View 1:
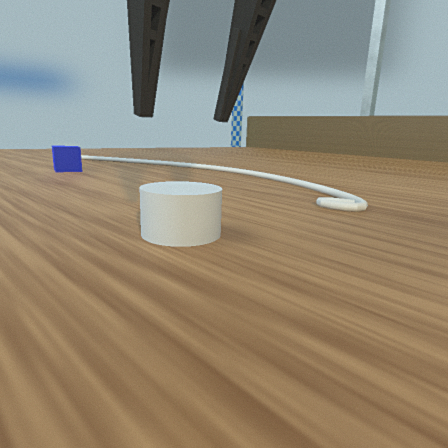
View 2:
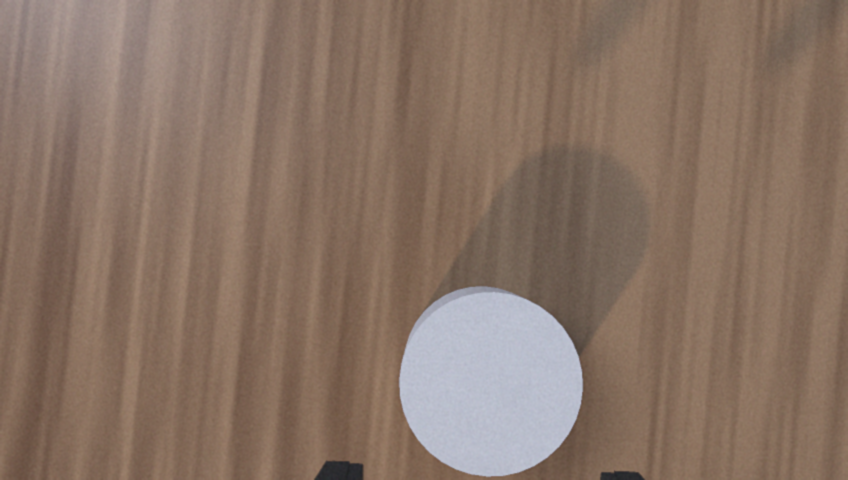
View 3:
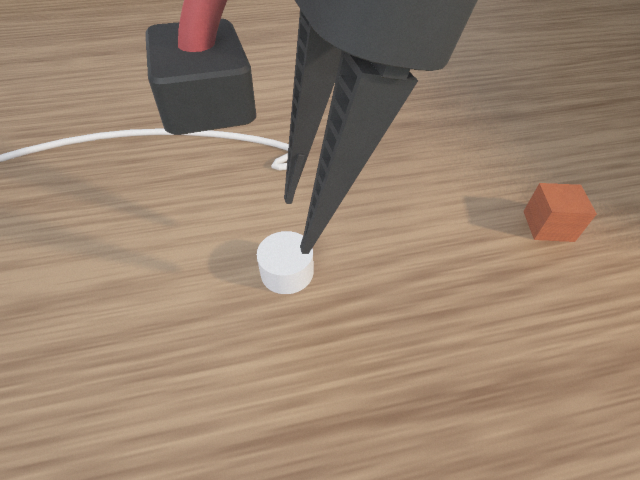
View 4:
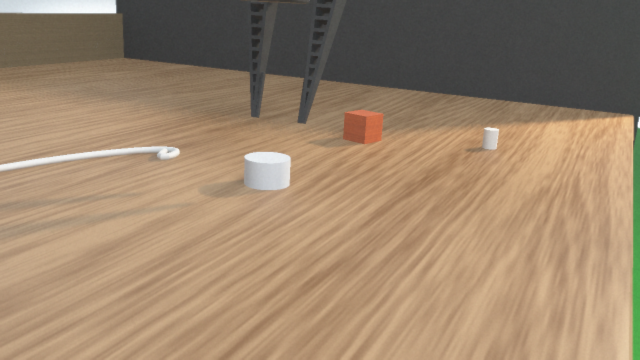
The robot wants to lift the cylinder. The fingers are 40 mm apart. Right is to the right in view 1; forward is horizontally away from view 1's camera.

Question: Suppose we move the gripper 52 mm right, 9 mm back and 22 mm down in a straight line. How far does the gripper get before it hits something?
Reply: All the way
